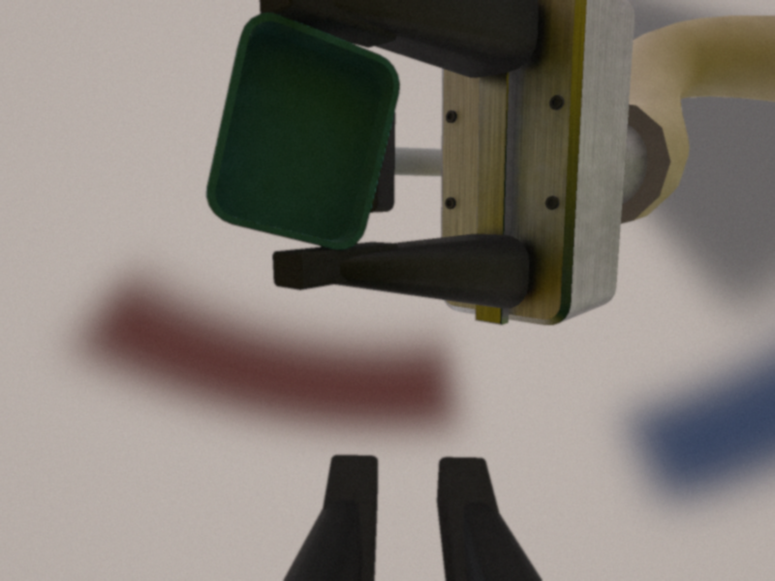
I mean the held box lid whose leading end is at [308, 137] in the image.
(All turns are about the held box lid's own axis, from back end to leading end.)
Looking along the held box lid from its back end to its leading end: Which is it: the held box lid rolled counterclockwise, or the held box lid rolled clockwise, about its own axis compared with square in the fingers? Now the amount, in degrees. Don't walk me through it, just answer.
counterclockwise, 15.7 degrees

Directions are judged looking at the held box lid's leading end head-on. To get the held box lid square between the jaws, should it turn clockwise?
no
